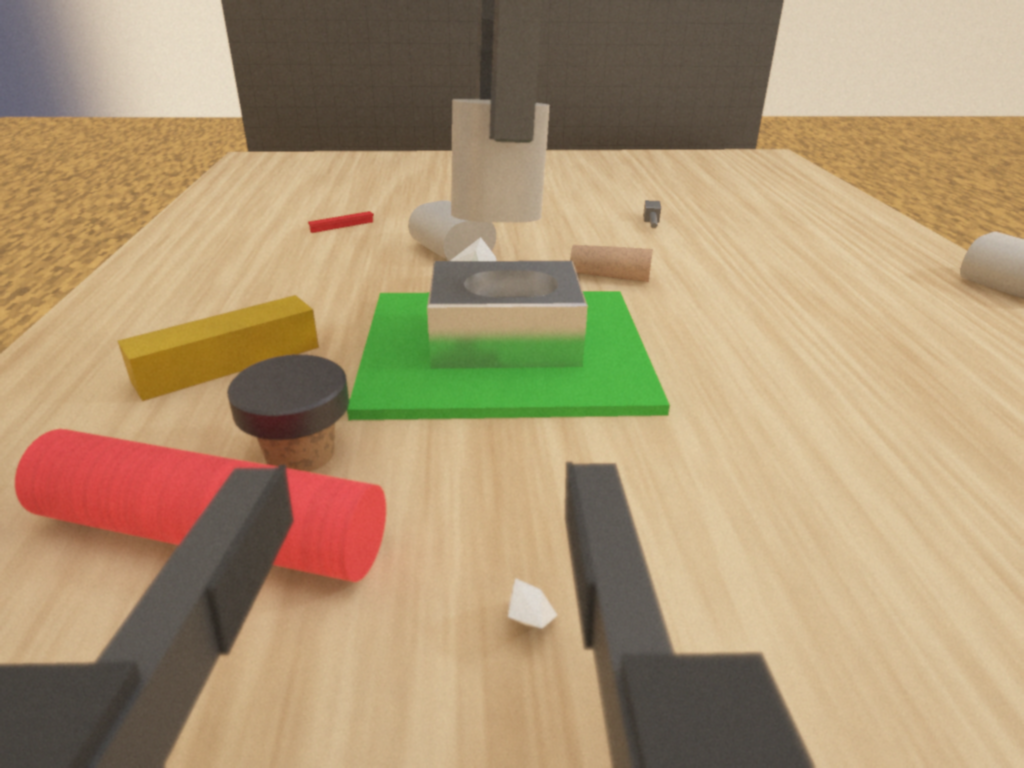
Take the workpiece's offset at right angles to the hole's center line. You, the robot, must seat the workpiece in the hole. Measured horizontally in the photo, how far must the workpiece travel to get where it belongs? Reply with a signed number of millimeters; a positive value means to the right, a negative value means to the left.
+7 mm
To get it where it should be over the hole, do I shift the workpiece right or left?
right
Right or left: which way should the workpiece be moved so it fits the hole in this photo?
right
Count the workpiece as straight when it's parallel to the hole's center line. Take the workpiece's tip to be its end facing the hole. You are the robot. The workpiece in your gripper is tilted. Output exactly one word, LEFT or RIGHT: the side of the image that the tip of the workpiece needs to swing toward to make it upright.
RIGHT
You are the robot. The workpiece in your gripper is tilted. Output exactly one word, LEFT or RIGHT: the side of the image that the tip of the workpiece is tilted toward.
LEFT
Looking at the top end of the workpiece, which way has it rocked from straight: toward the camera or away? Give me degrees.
Away from the camera, 7°
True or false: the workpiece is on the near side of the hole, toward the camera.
True
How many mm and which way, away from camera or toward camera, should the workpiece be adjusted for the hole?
3 mm away from the camera.
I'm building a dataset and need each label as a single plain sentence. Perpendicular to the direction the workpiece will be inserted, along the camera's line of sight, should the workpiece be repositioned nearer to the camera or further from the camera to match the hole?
It should be repositioned further from the camera.
